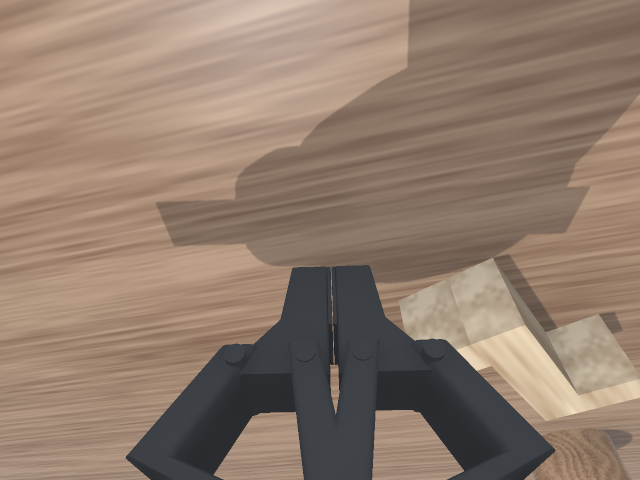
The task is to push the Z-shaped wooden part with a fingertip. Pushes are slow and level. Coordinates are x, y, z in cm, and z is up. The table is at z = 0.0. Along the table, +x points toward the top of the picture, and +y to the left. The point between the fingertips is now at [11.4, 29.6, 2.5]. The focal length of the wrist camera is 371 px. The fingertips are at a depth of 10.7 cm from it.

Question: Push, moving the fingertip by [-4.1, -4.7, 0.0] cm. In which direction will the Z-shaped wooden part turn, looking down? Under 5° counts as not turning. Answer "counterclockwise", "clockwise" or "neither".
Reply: counterclockwise

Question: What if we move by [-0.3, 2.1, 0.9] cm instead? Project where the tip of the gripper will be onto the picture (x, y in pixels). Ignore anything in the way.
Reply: [255, 320]

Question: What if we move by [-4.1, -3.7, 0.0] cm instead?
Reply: [431, 361]

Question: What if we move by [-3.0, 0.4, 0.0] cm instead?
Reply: [318, 346]

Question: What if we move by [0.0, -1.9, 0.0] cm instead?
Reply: [397, 289]

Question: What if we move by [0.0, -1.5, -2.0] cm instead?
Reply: [375, 242]

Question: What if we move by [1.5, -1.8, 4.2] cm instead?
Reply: [441, 419]
